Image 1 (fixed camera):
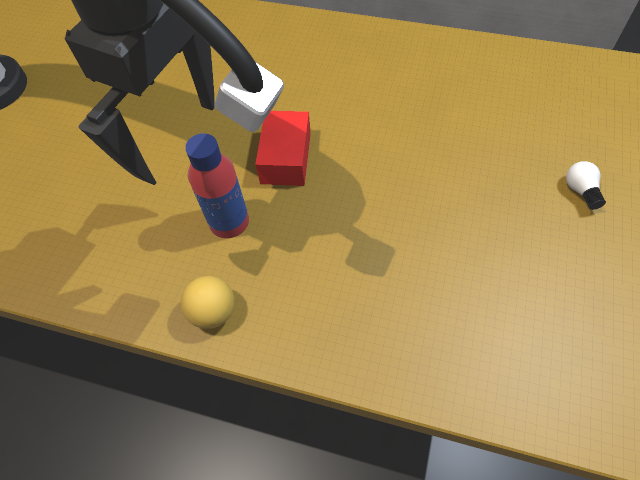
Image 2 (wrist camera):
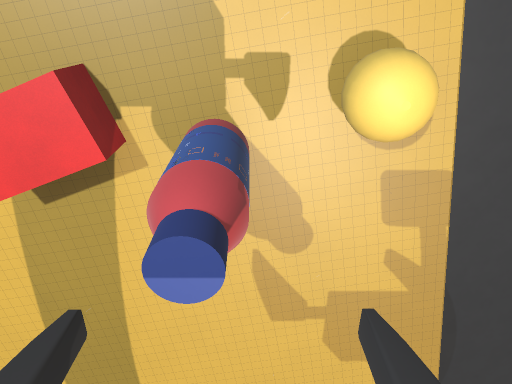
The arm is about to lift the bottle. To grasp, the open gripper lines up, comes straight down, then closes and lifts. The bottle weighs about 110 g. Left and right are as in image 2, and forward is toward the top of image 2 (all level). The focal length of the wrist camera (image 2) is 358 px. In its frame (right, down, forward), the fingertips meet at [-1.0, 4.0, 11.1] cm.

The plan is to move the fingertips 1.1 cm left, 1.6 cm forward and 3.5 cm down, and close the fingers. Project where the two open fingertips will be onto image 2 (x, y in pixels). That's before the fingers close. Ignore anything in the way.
[83, 219] and [309, 220]

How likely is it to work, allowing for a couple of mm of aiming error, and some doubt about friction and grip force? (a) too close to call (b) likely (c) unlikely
a
